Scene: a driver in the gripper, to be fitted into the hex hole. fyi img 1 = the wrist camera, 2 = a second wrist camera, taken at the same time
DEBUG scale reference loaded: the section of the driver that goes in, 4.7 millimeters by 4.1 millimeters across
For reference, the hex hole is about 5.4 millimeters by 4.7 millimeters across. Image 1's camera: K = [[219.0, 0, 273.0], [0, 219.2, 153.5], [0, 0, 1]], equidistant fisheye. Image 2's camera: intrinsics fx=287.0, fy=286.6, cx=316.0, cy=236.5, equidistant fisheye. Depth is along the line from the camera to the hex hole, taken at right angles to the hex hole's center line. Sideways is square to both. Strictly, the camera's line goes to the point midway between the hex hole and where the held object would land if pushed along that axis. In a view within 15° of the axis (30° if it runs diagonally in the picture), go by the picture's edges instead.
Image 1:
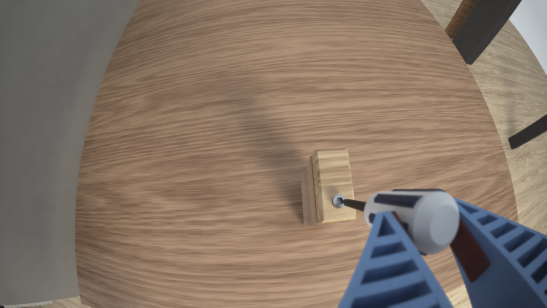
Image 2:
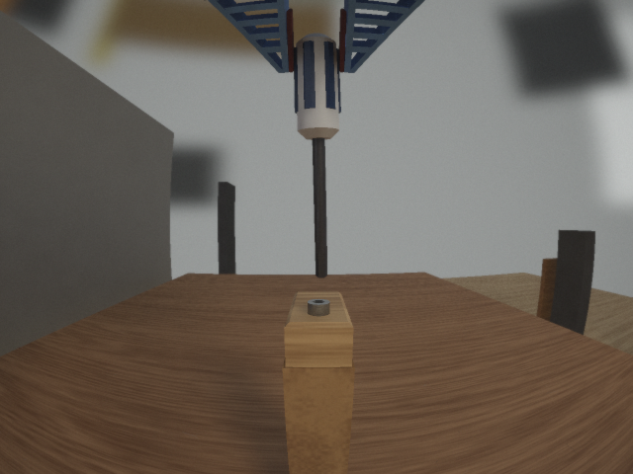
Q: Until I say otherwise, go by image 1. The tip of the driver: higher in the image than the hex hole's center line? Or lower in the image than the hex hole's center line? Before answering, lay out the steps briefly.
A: Tip at (346, 202), hex hole at (339, 200)
Gap along the axis ≈ 11.1 mm
Pushed straight in, it lands at (341, 204)
Its miss has a component of 3.7 px down in the image
Scale that way ≈ 1.46 px/mm
Offset = 3.7 / 1.46 = 2.5 mm
=> Lower
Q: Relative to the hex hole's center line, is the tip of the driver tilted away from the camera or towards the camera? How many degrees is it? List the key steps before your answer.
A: Tip at (346, 202)
50 mm back along its center line: (376, 209)
If it were straight, that would be at (377, 187)
The difference has a component of 9.2 px towards the camera
At about 2.2 px/mm, that's 9.2 / 2.2 = 4.2 mm
Its rear end leans asin(4.2 / 50) = 5° that way, so its tip points away from the camera
=> 5° away
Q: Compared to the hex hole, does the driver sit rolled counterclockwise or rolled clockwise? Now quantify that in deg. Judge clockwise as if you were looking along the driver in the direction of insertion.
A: Can't tell exactly from this view: probably between 24° clockwise and 10° counterclockwise. A closer look or another angle would help.
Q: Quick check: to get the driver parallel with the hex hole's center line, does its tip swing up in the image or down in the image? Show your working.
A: Tip at (346, 202)
50 mm back along its center line: (376, 209)
If it were straight, that would be at (377, 187)
The difference has a component of 19.6 px down in the image
At about 2.4 px/mm, that's 19.6 / 2.4 = 8.2 mm
Its rear end leans asin(8.2 / 50) = 9° that way, so its tip points up in the image
=> Down
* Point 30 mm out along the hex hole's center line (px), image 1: (352, 194)
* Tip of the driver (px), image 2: (321, 276)
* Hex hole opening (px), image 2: (318, 301)
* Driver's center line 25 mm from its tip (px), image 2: (320, 213)
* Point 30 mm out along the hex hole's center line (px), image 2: (318, 228)
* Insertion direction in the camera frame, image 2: [0.00, 1.00, 0.04]
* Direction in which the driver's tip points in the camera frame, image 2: [0.02, 0.97, 0.22]
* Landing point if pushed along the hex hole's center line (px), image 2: (321, 303)
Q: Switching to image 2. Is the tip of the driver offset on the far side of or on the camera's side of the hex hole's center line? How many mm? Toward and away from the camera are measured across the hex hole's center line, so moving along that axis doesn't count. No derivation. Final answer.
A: 2.3 mm to the camera's side
